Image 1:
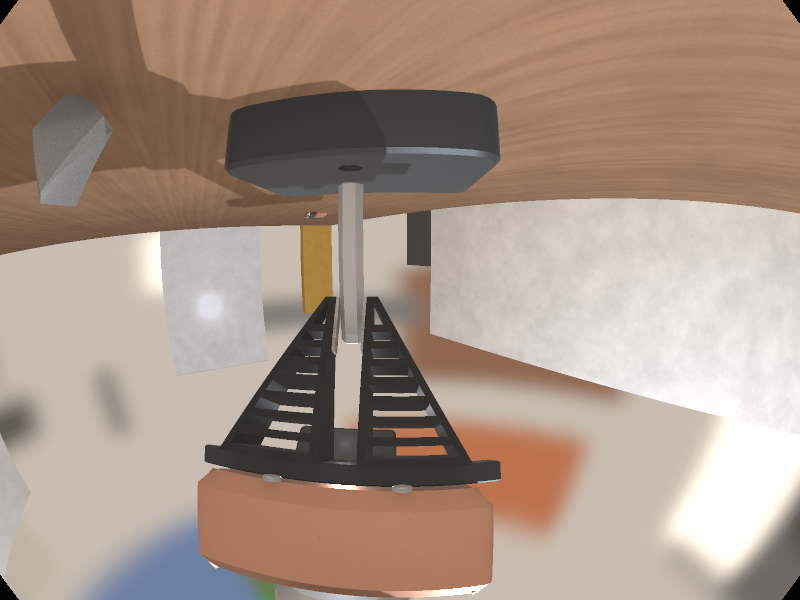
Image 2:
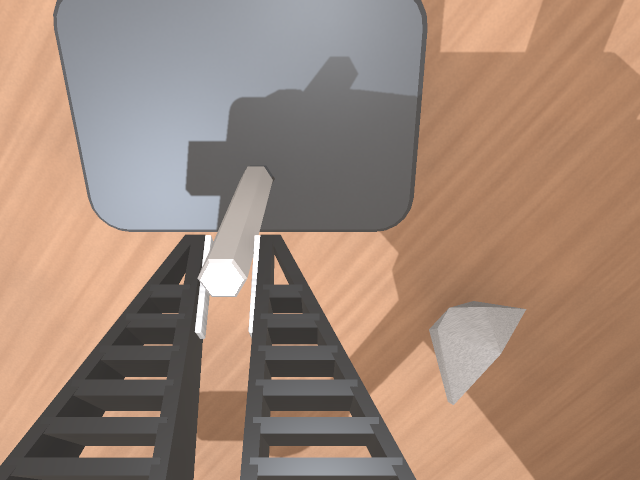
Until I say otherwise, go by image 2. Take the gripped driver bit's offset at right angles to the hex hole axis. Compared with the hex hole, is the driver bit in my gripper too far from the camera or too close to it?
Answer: It's too close to the camera.

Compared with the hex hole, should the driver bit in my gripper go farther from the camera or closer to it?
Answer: It should go farther from the camera.

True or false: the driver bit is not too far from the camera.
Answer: True
